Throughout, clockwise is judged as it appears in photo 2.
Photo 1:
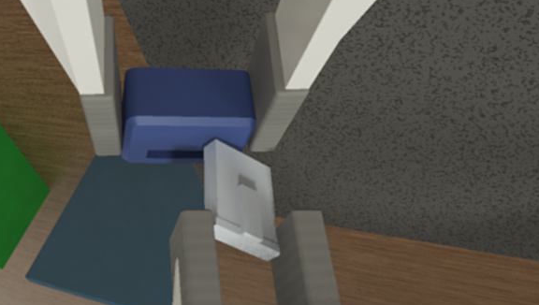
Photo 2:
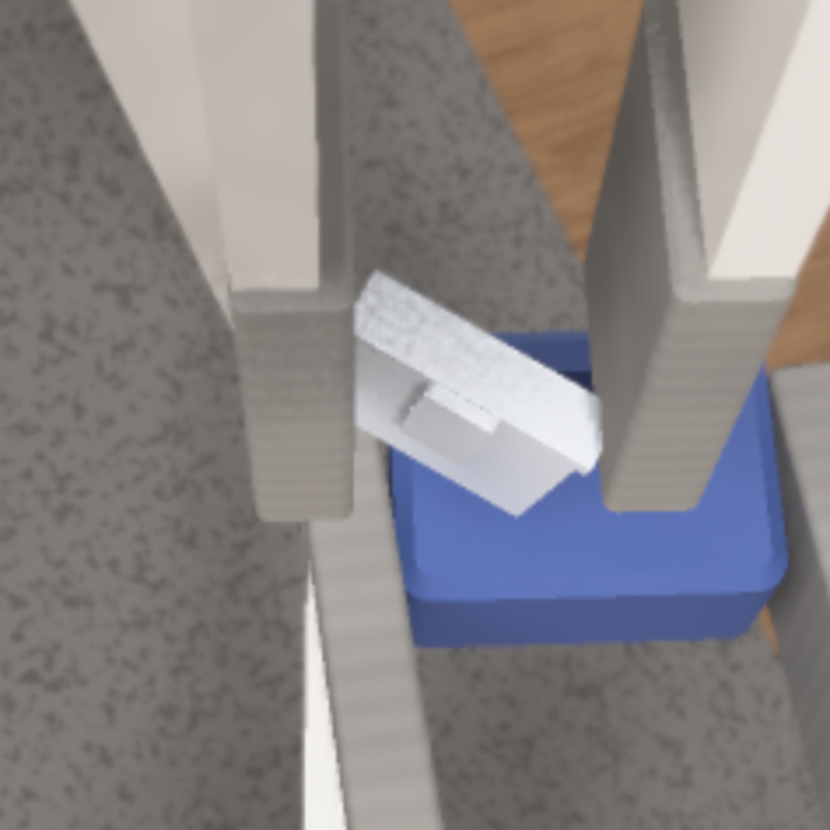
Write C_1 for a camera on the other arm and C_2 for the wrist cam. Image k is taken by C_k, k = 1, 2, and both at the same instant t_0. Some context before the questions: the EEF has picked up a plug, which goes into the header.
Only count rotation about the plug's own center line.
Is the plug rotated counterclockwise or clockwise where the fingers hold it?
clockwise
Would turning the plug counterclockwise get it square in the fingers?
yes
